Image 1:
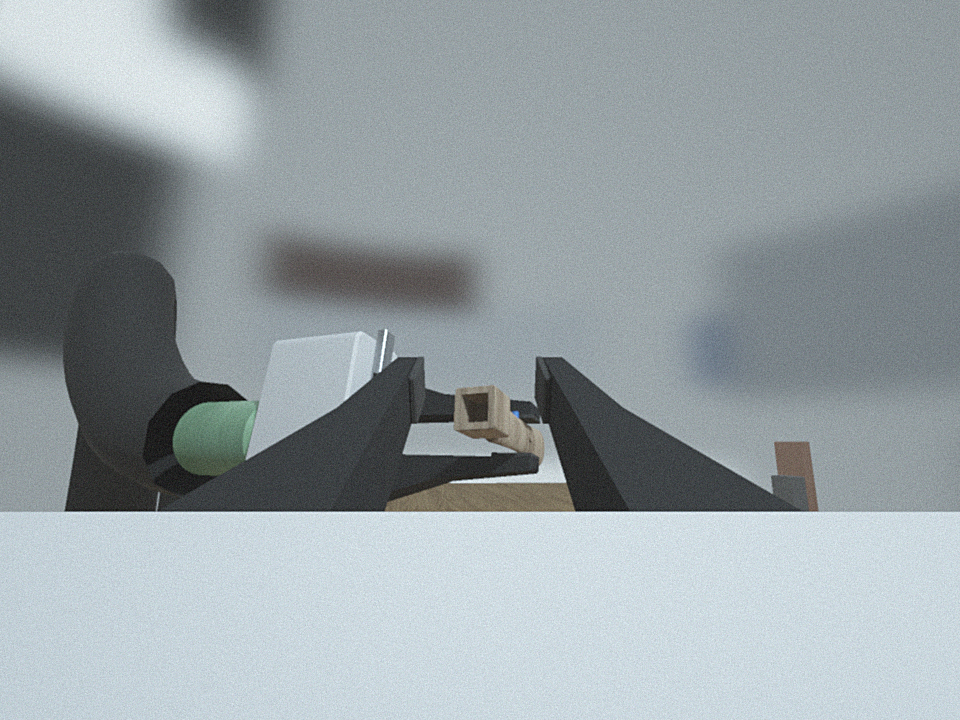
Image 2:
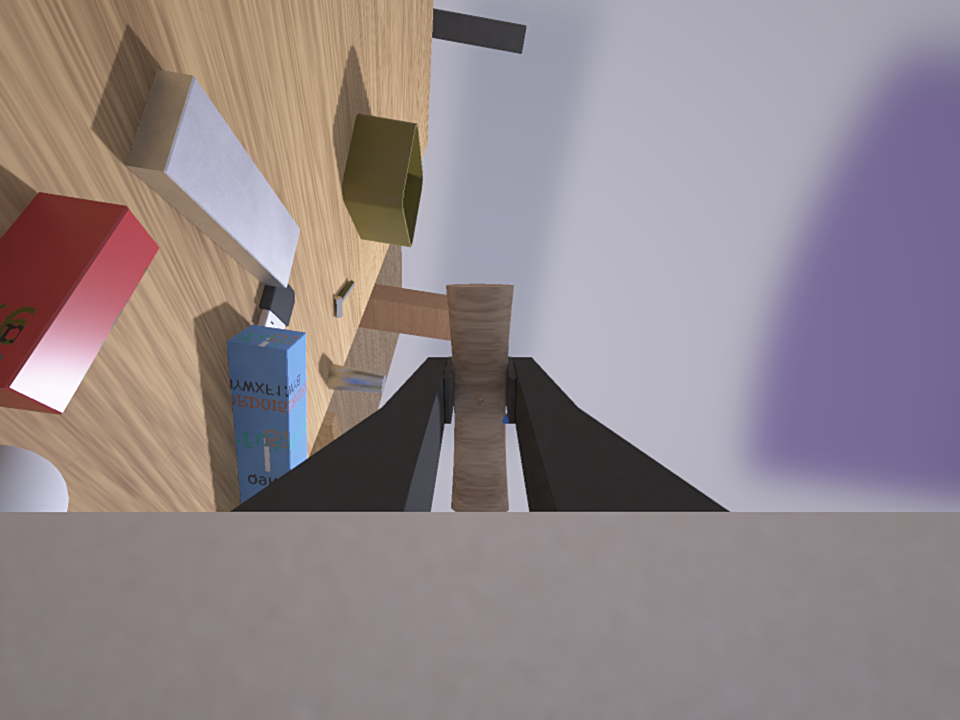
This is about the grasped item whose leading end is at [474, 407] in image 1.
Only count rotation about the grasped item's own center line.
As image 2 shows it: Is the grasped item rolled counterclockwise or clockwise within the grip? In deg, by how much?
2 deg clockwise
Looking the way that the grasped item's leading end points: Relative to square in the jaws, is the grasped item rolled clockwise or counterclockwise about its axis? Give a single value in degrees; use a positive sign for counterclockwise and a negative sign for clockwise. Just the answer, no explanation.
-2
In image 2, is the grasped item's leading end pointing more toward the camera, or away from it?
Away
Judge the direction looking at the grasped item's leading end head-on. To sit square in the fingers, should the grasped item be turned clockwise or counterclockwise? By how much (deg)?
2 deg clockwise
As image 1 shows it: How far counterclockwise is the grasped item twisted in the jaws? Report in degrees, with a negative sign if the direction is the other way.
2
